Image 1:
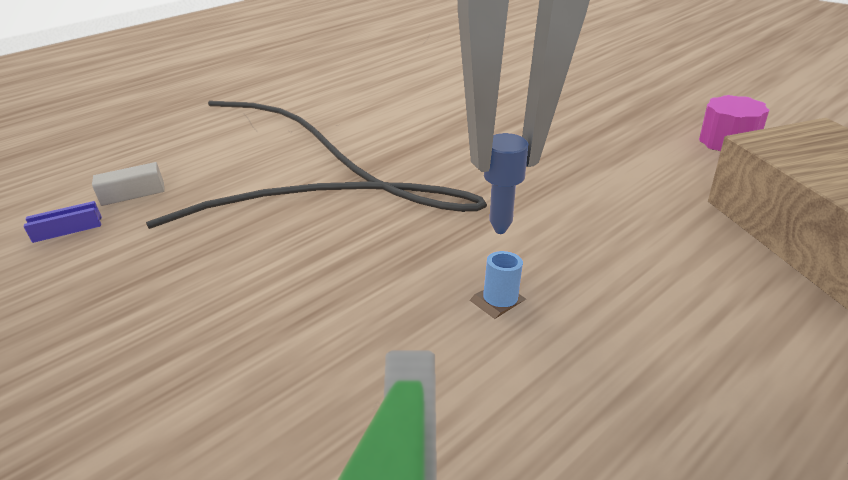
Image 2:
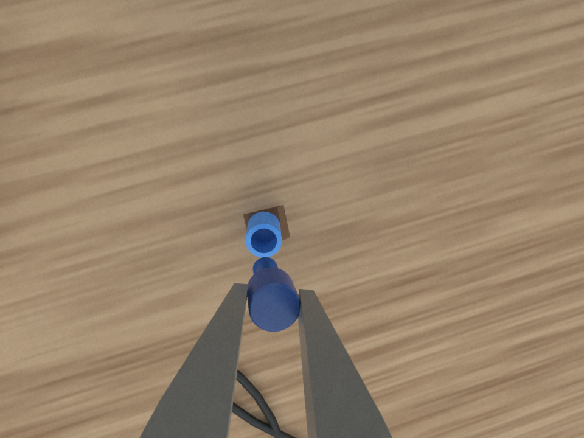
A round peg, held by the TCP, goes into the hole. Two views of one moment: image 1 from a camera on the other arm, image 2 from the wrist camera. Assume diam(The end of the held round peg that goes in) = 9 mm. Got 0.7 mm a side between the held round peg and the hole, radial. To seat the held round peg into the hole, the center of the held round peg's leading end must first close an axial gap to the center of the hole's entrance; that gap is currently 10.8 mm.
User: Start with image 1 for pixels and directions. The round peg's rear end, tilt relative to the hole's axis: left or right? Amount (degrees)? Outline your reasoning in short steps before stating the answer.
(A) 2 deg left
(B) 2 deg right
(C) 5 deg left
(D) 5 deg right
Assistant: Leading end at (500, 231)
30 mm back along its center line: (505, 163)
If it were straight, that would be at (508, 160)
The difference has a component of 2.5 px left
At about 2.77 px/mm, that's 2.5 / 2.77 = 0.9 mm
Its rear end leans asin(0.9 / 30) = 2° that way, so its leading end points right
Final answer: A

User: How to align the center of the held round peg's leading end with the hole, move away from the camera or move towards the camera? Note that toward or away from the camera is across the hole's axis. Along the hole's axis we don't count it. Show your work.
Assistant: Image 1: leading end at (500, 231), hole at (504, 260)
Image 2: leading end at (263, 263), hole at (263, 241)
Let g be the gap along the axis, d the offset away from image 1's camera, and s the offset to the right in image 1
s ≈ -3.1 mm
In image 1 it looks 11.4 mm out along the axis: 0.84 g + 0.54 d = 11.4
In image 2 it looks 0.1 mm across the axis (right is positive): -0.59 d - 0.81 s = 0.1
Solving: g = 10.9 mm, d = 4.1 mm
Final answer: Towards

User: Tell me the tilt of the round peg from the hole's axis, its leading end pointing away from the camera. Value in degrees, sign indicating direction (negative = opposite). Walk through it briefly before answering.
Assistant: Leading end at (500, 231)
30 mm back along its center line: (505, 163)
If it were straight, that would be at (508, 160)
The difference has a component of 3.3 px towards the camera
At about 1.1 px/mm, that's 3.3 / 1.1 = 3.0 mm
Its rear end leans asin(3.0 / 30) = 6° that way, so its leading end points away from the camera
Final answer: 6
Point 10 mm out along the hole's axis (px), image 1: (507, 239)
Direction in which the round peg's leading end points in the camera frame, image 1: [0.02, 0.80, 0.60]
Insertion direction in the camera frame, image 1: [-0.03, 0.85, 0.52]
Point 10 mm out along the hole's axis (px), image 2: (263, 250)
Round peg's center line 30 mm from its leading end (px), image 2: (272, 296)
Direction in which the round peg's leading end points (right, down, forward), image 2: [-0.14, -0.23, 0.96]
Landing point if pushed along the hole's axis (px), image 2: (264, 253)
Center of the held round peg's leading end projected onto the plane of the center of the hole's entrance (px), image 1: (497, 254)
